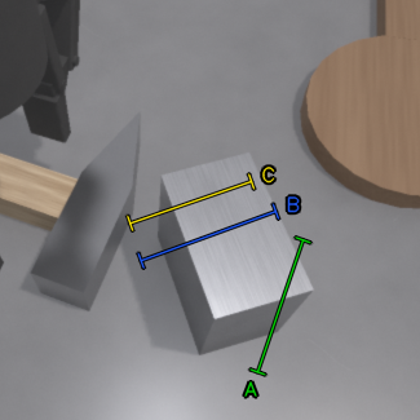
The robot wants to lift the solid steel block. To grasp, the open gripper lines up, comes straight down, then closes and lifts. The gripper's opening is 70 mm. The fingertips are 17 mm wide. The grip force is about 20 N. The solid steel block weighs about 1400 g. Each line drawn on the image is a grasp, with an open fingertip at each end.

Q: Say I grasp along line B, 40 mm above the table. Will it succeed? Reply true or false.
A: true
